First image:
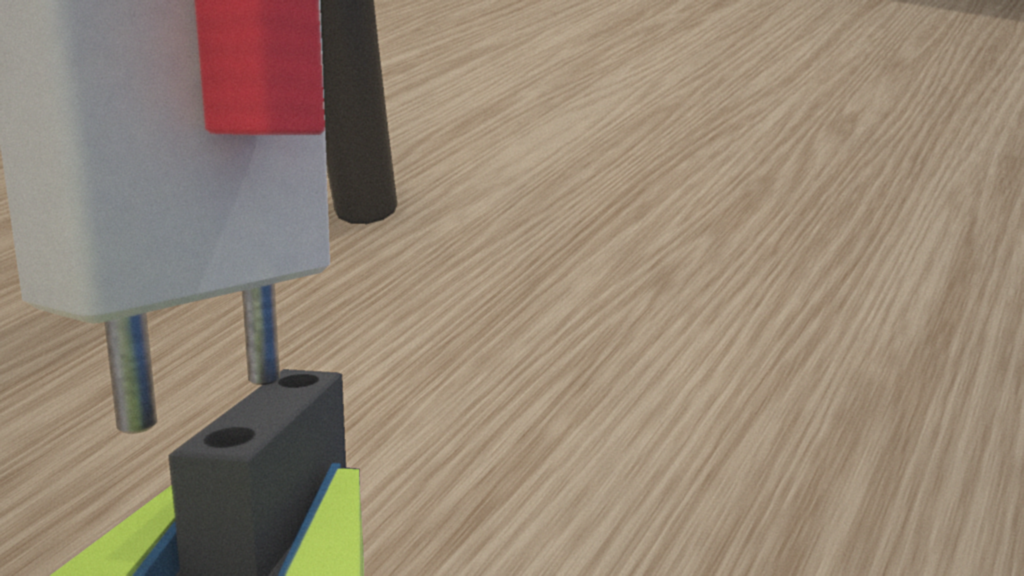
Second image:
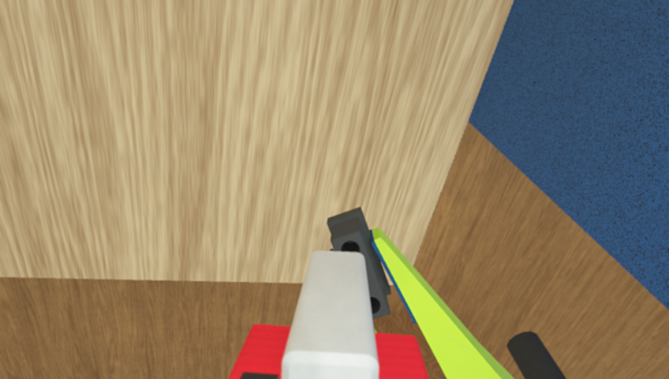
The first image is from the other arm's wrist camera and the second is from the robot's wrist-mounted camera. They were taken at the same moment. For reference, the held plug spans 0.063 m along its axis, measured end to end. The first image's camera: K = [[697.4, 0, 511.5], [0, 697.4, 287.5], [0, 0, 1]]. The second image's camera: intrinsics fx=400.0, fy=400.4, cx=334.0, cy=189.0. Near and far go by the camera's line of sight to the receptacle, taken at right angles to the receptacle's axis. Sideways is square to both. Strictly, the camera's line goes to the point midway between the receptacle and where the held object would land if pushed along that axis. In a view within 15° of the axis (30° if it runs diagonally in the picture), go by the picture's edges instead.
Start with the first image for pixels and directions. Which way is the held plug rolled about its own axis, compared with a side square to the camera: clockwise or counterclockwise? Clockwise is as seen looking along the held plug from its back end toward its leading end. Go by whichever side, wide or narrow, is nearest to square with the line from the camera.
counterclockwise
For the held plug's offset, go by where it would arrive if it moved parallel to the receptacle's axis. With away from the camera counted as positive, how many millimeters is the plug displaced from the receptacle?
3.6 mm
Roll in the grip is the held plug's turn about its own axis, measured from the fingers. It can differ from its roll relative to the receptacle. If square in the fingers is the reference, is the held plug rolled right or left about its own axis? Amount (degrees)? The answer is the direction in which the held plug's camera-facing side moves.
right, 1°
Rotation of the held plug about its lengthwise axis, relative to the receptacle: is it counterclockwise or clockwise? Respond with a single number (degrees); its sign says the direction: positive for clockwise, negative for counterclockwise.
23
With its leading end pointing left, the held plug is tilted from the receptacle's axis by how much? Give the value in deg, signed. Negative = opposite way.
0
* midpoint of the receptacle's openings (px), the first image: [267, 406]
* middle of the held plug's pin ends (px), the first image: [206, 402]
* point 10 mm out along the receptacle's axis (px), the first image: [262, 333]
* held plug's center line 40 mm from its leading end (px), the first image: [180, 87]
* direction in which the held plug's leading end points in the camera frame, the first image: [-0.02, 0.97, 0.22]
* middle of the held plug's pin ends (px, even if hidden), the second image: [336, 288]
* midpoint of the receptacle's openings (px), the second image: [361, 278]
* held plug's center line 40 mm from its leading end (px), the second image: [331, 368]
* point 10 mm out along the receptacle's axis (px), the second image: [362, 292]
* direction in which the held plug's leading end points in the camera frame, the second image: [0.03, -0.17, 0.98]
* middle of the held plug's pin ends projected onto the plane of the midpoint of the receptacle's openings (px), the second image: [336, 288]
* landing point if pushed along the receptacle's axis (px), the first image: [206, 403]
